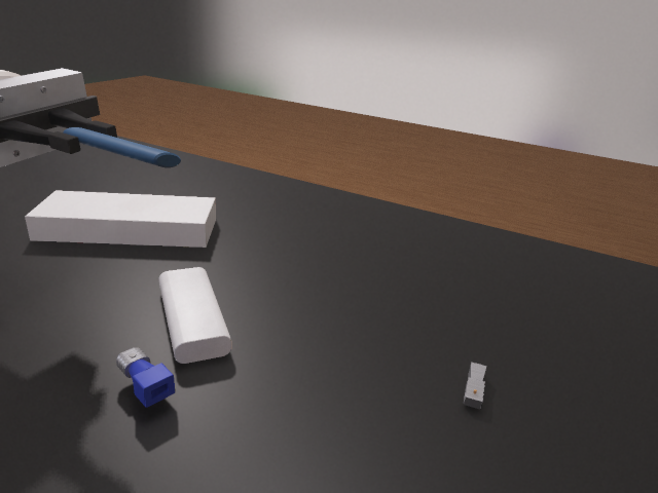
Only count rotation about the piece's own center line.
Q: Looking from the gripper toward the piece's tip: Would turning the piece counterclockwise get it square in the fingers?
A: no
